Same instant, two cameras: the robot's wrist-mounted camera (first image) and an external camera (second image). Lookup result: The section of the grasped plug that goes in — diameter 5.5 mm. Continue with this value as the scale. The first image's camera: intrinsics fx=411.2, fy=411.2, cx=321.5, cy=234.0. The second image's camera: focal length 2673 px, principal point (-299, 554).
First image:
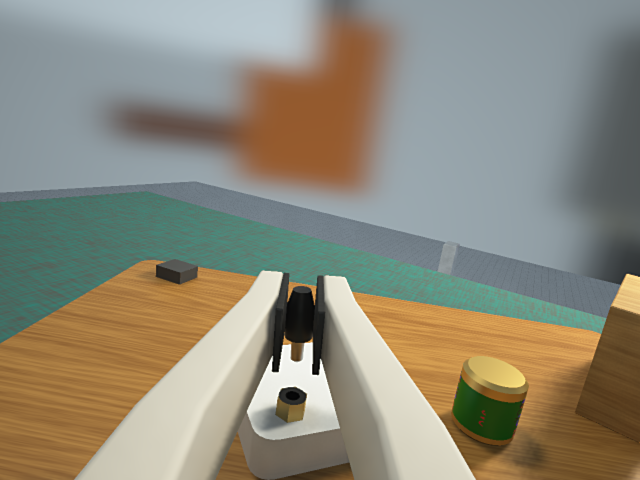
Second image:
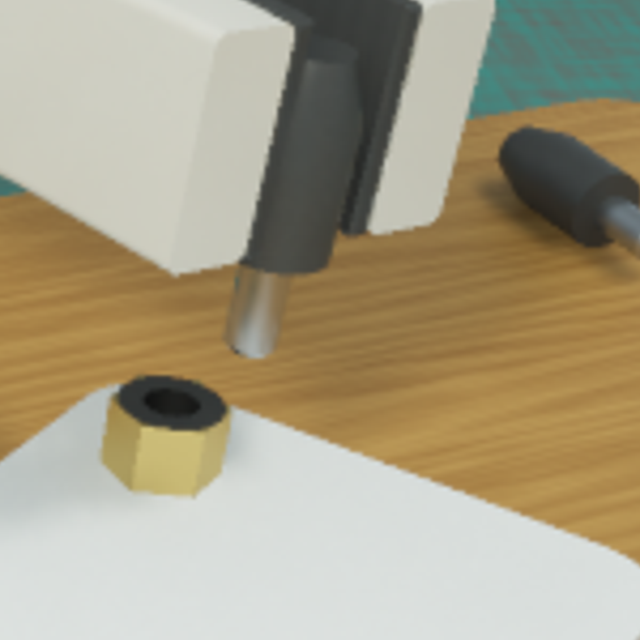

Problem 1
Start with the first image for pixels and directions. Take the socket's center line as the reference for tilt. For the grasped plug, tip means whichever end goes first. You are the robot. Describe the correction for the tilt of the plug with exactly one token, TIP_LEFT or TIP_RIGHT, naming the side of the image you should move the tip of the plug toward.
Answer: TIP_LEFT

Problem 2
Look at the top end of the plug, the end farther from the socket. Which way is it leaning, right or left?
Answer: Left

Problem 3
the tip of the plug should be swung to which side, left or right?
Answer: left

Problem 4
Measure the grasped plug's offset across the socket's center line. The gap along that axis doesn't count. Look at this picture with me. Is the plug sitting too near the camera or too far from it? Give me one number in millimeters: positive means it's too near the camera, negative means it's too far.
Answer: -9 mm
